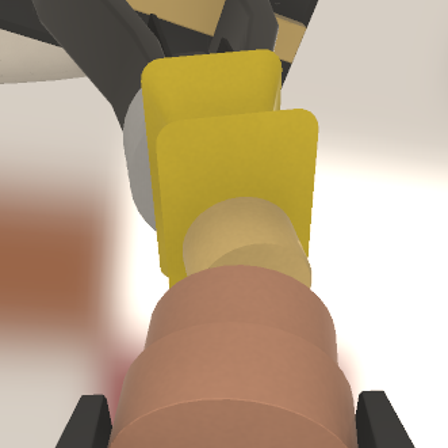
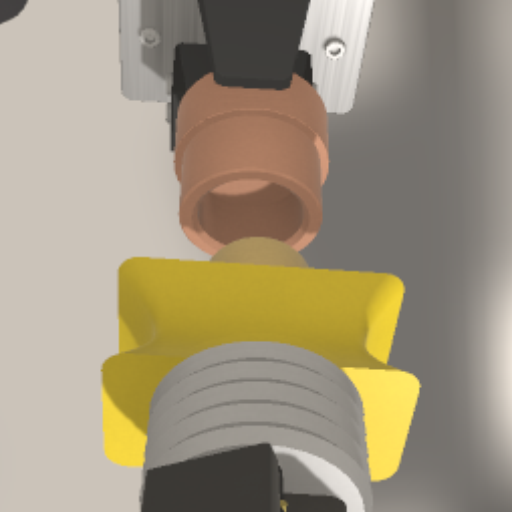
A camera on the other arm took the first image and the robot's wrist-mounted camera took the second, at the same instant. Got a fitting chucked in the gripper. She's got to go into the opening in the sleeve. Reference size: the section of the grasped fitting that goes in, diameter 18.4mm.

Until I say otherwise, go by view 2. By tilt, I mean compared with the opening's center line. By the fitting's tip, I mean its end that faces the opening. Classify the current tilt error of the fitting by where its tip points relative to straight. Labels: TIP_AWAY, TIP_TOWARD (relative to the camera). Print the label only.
TIP_AWAY
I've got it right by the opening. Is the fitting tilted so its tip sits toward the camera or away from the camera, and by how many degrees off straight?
Tip away from the camera, 14°
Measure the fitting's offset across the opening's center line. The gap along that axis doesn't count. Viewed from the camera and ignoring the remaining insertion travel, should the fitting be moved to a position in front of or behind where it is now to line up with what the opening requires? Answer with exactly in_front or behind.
in_front
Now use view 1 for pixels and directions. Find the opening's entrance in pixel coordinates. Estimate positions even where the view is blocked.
(241, 338)
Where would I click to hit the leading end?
(254, 292)
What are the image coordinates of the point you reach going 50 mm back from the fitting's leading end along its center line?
(201, 136)
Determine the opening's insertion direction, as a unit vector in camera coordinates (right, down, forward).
[-0.07, 0.68, -0.73]
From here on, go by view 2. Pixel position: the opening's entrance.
(250, 220)
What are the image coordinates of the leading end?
(257, 278)
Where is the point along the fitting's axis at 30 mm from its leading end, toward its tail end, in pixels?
(256, 403)
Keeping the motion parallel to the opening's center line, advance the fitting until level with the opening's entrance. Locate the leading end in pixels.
(257, 225)
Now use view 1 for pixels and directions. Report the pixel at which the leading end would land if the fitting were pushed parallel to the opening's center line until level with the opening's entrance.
(250, 346)
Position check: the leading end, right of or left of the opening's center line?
Right
